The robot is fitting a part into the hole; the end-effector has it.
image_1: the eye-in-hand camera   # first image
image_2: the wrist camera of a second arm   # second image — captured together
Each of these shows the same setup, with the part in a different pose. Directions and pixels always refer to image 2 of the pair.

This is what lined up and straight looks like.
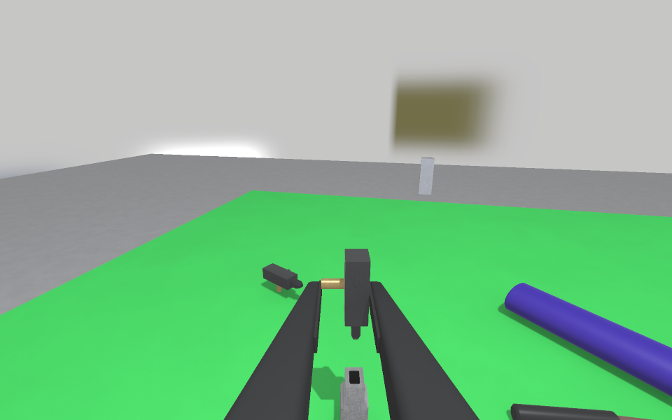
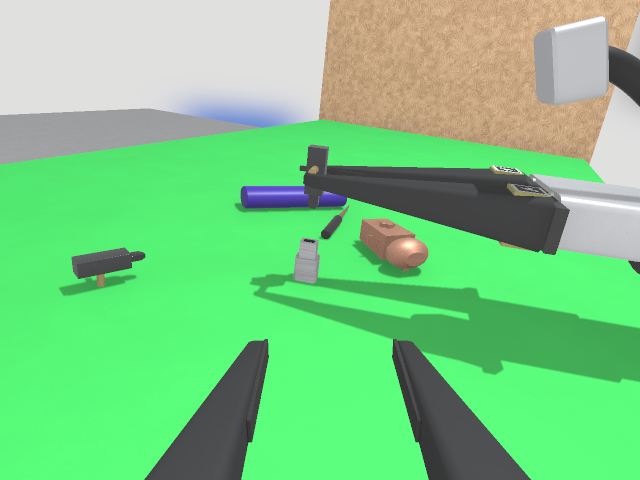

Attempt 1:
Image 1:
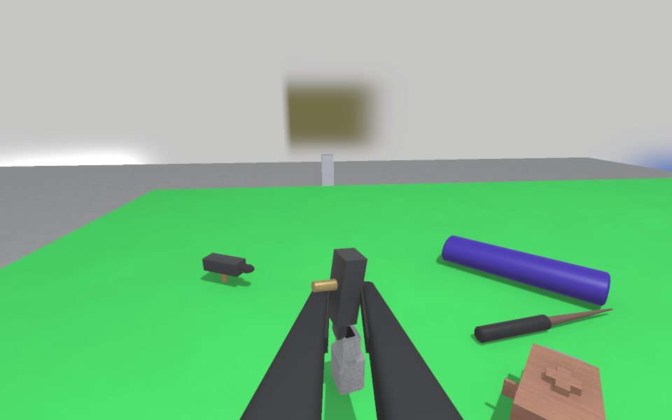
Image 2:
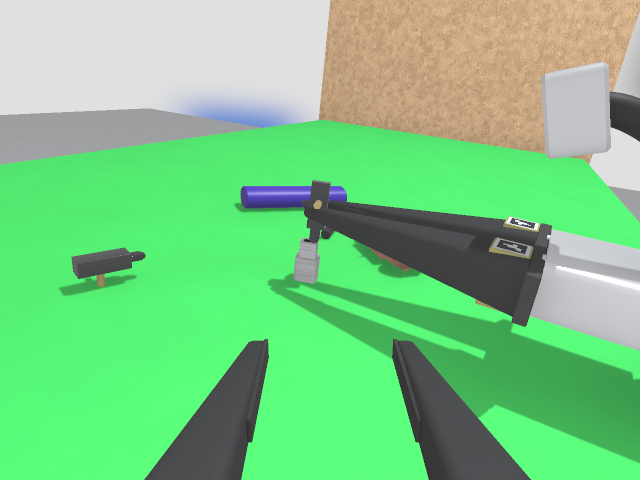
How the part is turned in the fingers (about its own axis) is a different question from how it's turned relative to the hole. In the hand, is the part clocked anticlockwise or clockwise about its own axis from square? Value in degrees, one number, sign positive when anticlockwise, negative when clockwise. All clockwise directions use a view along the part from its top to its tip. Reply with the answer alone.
25
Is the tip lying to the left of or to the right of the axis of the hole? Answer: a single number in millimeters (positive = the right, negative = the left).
2.8
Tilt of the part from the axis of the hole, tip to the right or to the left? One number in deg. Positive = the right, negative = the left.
-2
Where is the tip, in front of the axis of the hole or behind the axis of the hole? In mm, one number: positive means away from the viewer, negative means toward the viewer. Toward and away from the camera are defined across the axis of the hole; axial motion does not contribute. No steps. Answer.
-6.5

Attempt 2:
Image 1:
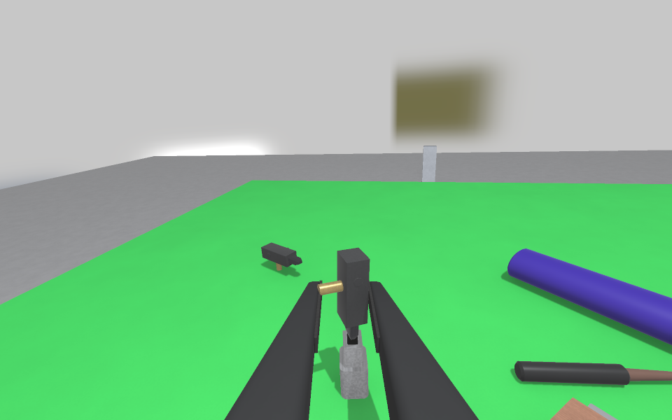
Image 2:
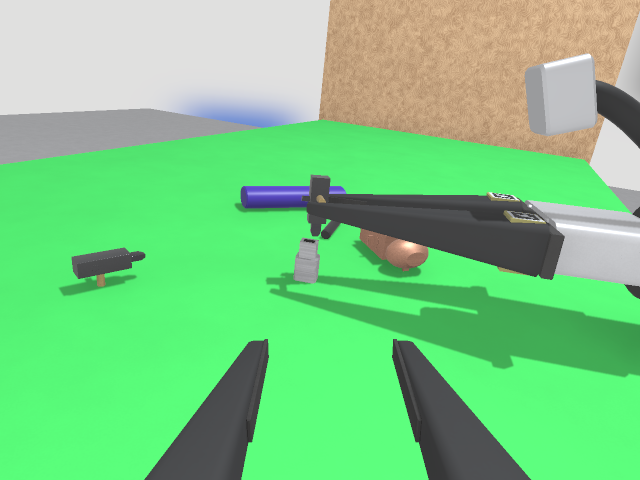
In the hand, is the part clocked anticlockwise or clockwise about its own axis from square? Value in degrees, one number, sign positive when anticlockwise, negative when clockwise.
19
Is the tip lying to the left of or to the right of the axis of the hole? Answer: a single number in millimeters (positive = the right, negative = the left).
3.2
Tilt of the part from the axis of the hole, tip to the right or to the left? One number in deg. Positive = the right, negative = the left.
1
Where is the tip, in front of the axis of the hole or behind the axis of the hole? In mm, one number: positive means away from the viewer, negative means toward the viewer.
-0.9

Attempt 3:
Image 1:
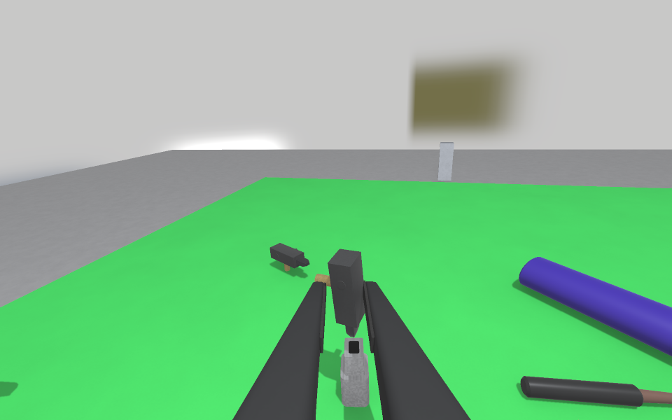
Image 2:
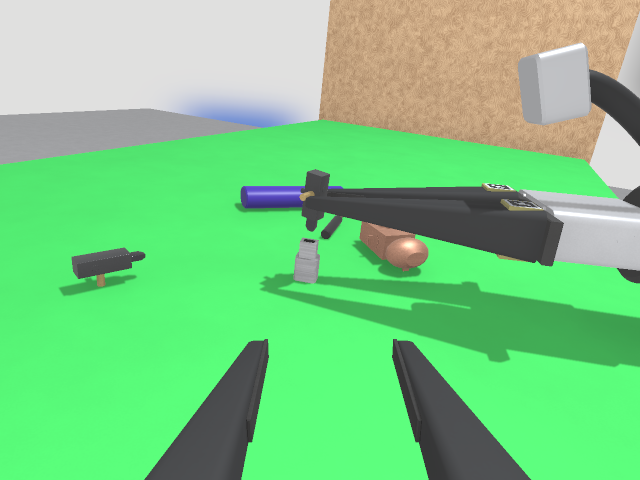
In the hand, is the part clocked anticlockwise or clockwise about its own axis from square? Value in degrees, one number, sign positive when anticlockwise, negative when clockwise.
-25
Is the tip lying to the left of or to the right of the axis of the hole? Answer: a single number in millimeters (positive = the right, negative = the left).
0.0
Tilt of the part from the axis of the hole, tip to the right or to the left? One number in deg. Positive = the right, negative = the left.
-2
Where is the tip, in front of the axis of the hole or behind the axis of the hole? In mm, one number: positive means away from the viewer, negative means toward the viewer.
0.0

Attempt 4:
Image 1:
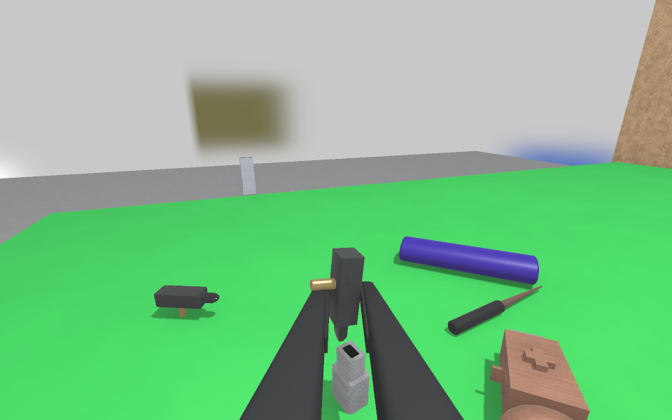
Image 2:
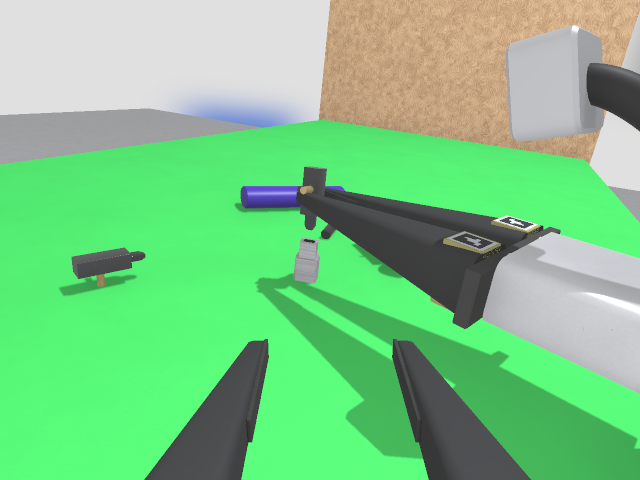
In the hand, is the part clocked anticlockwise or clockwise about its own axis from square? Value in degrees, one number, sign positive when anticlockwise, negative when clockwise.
19
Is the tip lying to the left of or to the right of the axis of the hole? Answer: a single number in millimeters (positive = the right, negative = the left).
-0.6
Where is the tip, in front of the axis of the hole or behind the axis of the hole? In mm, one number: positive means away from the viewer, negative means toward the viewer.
-6.2

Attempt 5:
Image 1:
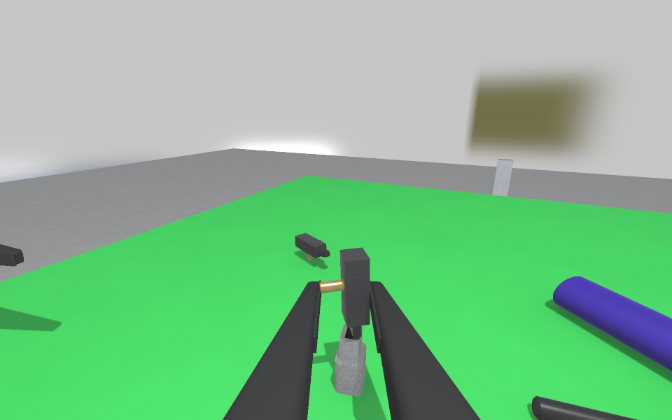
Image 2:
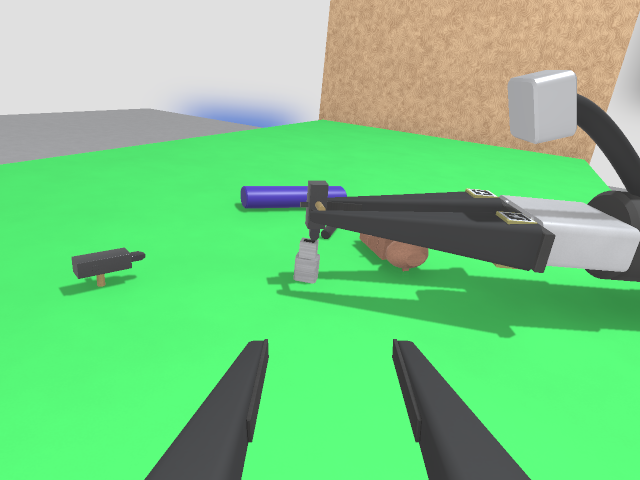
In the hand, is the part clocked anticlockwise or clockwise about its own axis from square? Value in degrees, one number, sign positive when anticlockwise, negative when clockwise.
11
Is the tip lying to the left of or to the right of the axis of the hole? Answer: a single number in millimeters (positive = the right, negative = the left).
2.7
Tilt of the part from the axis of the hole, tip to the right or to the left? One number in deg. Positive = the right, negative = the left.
1
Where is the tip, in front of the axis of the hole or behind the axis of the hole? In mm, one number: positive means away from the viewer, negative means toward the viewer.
1.9
